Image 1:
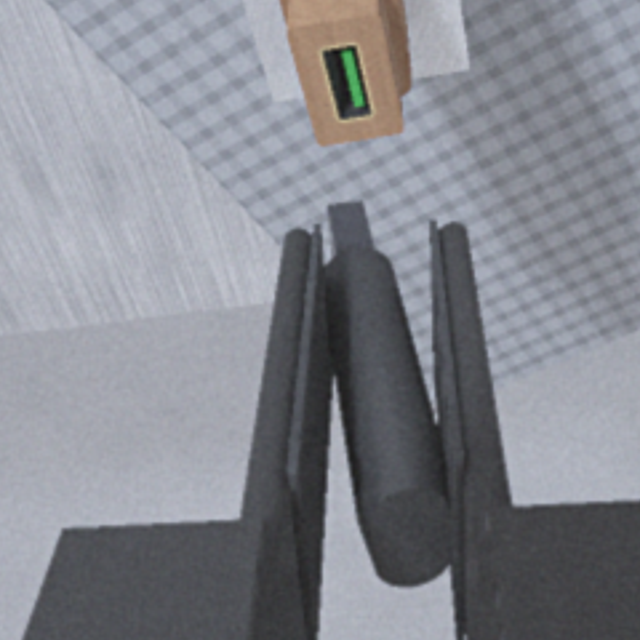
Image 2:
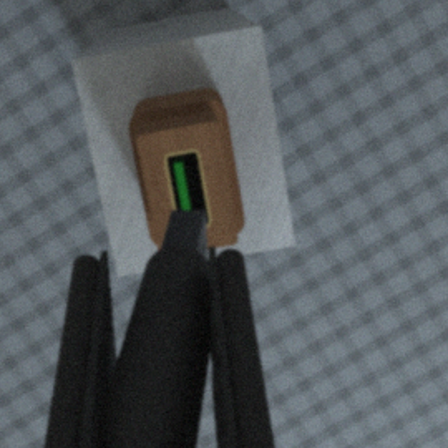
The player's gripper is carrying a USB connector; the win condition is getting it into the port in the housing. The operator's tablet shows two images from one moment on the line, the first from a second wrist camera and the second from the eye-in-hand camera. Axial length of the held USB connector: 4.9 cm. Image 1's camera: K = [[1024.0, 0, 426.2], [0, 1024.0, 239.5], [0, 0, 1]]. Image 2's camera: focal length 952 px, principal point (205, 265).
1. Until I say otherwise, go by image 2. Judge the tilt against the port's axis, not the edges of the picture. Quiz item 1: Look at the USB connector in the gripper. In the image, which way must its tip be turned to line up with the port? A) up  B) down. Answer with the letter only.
B
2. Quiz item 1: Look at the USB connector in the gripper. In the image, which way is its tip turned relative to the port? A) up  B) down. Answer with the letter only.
A
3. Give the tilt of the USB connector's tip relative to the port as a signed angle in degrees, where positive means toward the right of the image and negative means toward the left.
+6°
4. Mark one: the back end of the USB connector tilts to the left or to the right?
left
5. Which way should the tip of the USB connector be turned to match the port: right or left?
Left
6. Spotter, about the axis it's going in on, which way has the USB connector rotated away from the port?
Clockwise
